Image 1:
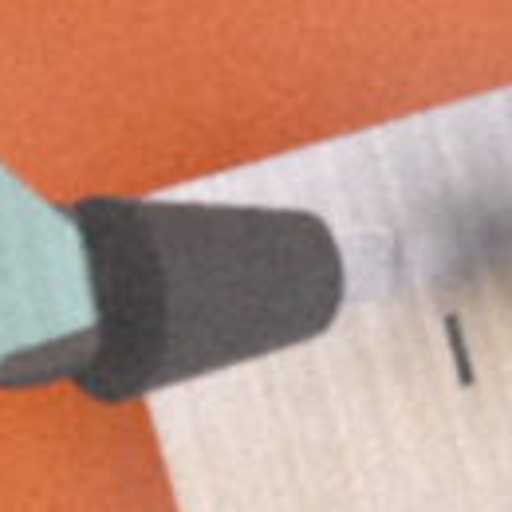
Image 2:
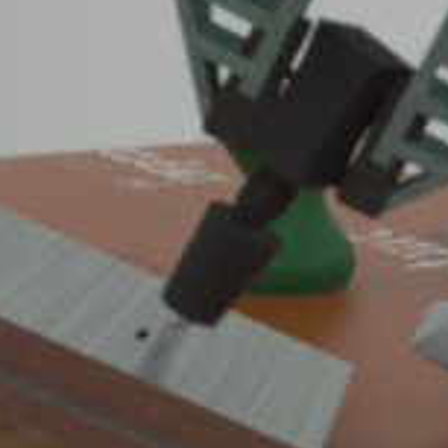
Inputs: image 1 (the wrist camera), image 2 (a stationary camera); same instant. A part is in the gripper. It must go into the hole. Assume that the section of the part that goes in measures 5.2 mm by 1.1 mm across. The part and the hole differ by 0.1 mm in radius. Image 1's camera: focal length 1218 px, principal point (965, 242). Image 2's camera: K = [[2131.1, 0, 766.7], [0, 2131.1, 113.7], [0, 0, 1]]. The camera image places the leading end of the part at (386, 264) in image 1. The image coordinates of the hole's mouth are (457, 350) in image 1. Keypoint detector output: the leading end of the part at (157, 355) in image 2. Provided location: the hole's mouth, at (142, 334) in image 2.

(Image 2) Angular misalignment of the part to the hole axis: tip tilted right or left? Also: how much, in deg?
9° left
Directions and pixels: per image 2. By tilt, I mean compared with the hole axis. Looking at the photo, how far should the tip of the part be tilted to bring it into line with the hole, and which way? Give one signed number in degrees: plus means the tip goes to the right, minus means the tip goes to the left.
9°
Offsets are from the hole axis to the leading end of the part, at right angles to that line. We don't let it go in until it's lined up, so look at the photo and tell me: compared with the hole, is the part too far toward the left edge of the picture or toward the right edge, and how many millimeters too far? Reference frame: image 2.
Toward the right edge, 2.8 mm
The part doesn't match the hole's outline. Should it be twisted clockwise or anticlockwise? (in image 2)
anticlockwise
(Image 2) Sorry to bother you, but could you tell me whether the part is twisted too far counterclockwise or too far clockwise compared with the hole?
Clockwise
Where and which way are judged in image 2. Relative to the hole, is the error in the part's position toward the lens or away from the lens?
Toward the lens
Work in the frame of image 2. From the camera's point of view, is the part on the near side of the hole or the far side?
The near side.
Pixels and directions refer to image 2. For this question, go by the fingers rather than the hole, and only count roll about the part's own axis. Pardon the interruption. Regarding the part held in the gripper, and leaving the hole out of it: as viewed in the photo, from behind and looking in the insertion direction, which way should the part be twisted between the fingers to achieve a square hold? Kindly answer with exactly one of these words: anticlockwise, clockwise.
anticlockwise
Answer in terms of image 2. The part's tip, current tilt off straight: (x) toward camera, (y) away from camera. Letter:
y
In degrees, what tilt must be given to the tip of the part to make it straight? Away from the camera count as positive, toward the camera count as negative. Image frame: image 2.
-3°
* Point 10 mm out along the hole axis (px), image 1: (364, 378)
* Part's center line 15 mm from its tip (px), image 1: (191, 289)
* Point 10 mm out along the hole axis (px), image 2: (175, 265)
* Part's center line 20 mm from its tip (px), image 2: (245, 227)
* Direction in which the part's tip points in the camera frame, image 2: [-0.58, 0.81, 0.10]
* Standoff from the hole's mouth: 0.5 mm
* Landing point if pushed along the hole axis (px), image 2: (155, 358)
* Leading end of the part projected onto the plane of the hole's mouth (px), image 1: (391, 263)
